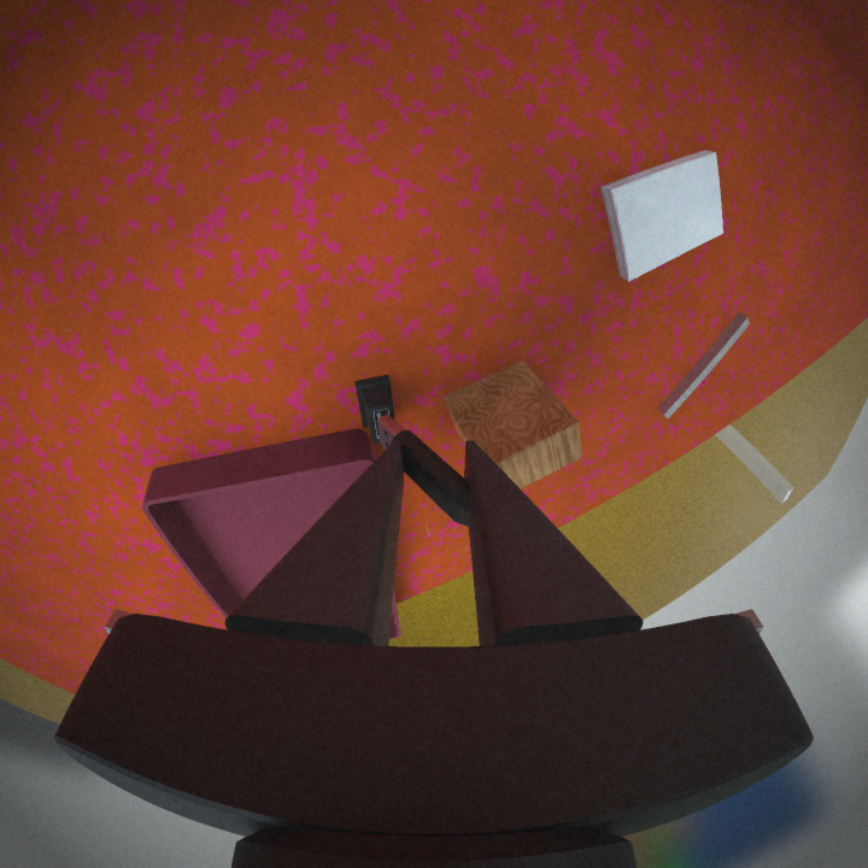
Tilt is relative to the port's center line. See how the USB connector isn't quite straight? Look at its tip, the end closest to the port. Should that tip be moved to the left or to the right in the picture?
Right

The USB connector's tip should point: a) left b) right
b
